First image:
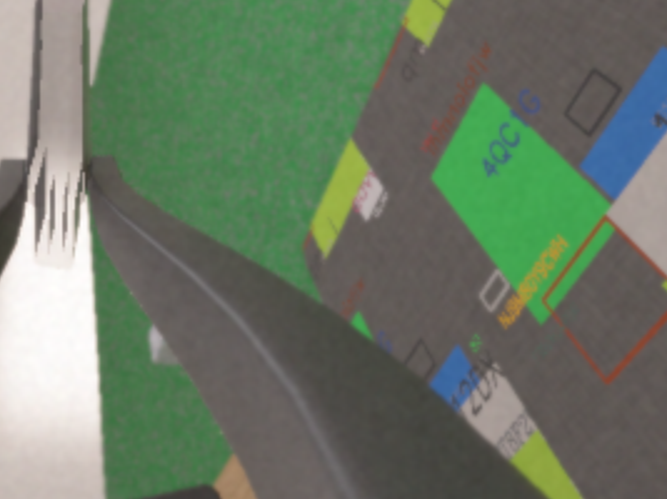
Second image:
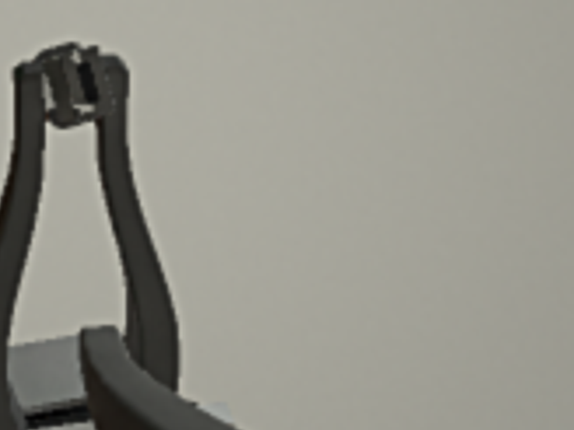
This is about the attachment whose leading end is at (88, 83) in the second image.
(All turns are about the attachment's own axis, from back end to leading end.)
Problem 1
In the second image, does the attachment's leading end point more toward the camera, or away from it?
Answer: Toward
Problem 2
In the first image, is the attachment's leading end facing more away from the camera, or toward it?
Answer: Away
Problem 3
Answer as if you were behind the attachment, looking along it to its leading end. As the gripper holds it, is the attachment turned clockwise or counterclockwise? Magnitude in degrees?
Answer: Clockwise, 11°
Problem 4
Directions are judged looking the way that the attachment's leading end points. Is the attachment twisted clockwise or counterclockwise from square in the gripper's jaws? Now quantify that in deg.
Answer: Clockwise, 11°
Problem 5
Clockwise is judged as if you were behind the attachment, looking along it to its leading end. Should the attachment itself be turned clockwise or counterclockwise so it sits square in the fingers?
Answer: Counterclockwise
